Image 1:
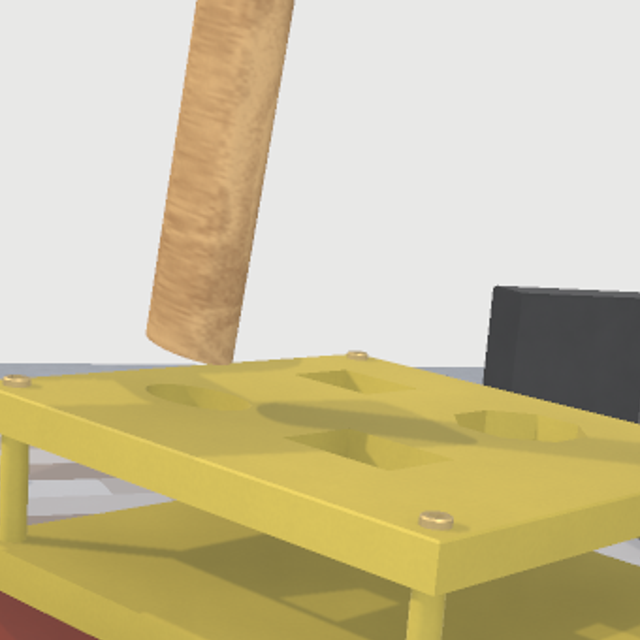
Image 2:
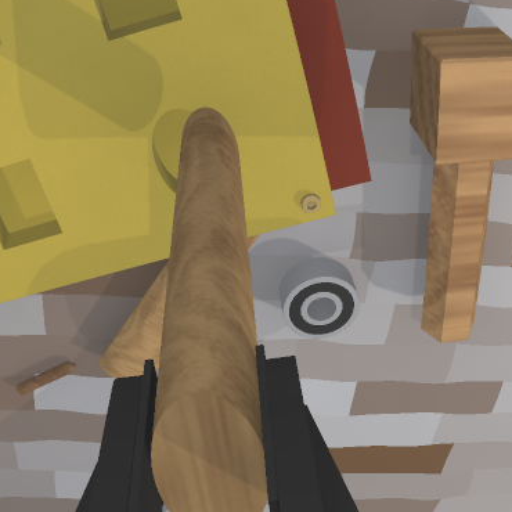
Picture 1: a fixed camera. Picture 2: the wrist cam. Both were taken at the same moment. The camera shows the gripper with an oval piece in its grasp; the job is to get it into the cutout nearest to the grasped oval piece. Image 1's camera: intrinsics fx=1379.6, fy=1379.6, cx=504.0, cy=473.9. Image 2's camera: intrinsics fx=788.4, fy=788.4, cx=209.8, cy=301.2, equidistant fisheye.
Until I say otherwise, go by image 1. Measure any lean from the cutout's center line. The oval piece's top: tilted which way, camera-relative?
Toward the camera.

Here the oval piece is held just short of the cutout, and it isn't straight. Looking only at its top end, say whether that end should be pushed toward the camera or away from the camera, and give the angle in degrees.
Away from the camera, 5°

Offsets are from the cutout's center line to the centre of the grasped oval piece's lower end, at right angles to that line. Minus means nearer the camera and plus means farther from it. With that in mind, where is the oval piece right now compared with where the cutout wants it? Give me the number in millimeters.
-6.9 mm

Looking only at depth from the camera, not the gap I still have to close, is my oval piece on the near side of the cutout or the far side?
It's on the near side.

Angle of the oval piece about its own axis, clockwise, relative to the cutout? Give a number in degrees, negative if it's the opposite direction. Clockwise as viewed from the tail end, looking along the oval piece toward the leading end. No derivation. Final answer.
+7

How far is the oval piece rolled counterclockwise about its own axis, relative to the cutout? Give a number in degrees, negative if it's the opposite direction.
-7

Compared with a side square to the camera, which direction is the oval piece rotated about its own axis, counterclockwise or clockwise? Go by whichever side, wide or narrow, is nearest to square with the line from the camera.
Counterclockwise

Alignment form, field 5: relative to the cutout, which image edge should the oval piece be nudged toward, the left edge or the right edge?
Right edge

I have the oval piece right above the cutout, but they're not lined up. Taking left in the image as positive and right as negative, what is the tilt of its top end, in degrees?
-6°

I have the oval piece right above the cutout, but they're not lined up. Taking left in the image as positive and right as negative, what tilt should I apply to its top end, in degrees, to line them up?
6°
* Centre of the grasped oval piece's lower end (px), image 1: (188, 346)
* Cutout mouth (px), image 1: (197, 396)
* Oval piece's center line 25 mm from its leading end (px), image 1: (211, 210)
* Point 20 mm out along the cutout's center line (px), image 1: (204, 290)
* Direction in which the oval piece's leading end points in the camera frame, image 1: [-0.22, 0.93, 0.29]
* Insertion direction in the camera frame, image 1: [-0.11, 0.97, 0.24]
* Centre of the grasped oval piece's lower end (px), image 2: (210, 154)
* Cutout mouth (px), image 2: (187, 156)
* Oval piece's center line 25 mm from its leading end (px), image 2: (210, 200)
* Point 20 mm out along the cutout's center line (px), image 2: (189, 199)
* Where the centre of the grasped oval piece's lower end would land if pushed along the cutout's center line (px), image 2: (208, 134)
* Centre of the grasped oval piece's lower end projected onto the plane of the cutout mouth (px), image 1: (185, 403)

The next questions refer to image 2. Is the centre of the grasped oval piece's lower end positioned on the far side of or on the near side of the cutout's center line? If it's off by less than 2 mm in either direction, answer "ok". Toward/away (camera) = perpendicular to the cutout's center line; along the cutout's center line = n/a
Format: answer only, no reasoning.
Near side

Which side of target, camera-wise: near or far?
Near.
